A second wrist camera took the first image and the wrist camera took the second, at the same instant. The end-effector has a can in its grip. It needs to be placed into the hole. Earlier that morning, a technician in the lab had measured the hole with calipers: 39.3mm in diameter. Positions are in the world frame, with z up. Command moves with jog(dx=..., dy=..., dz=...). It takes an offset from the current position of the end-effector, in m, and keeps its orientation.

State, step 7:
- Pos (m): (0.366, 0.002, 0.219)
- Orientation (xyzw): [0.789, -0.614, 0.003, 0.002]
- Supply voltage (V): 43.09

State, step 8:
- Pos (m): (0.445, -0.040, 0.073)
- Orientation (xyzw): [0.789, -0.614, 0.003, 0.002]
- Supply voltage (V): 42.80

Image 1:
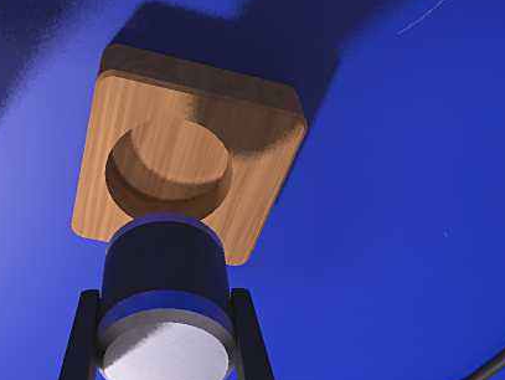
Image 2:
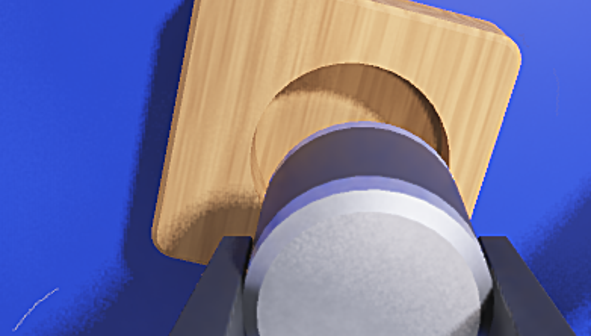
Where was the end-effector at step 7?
(0.366, 0.002, 0.219)

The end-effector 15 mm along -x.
jog(dx=-0.015, dy=0.000, dz=0.000)
